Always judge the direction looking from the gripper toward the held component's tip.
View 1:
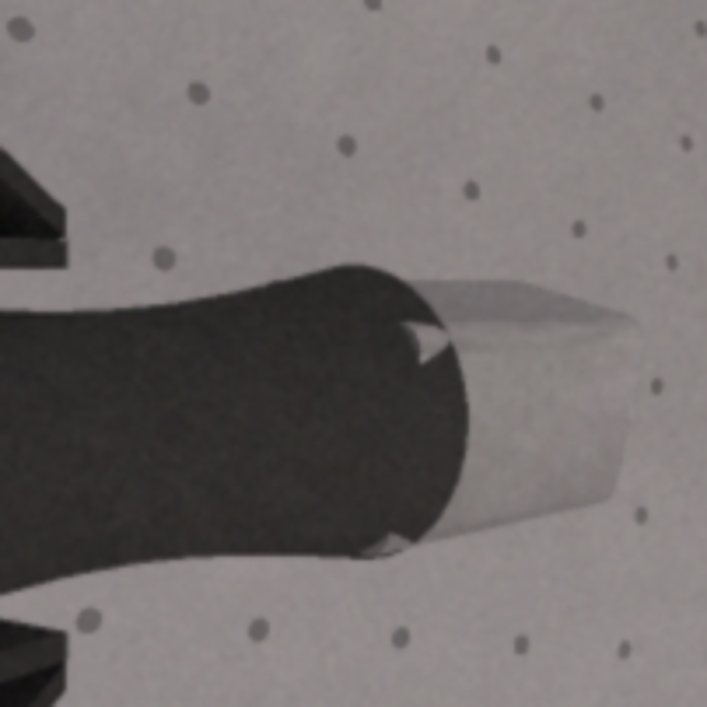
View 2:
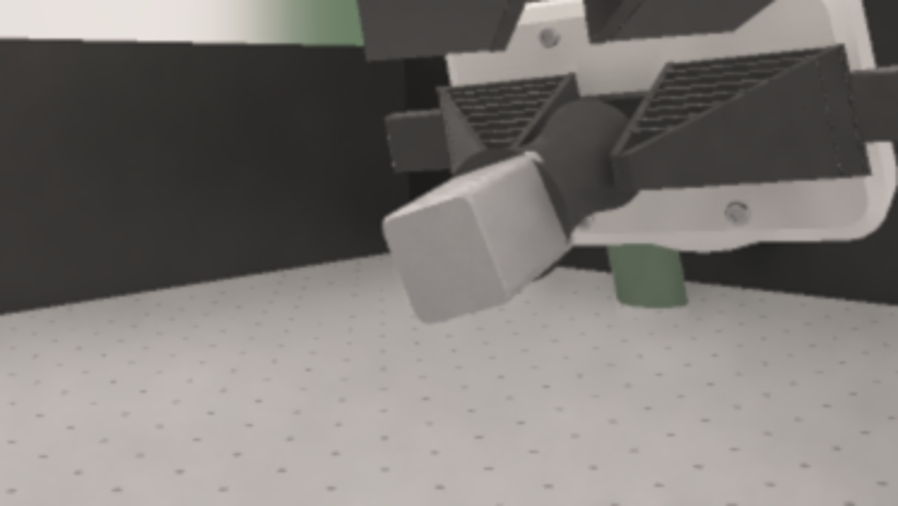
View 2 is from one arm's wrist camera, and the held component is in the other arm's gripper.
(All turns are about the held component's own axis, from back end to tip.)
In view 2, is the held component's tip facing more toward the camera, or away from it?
Toward
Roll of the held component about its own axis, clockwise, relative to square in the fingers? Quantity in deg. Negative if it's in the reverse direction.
14
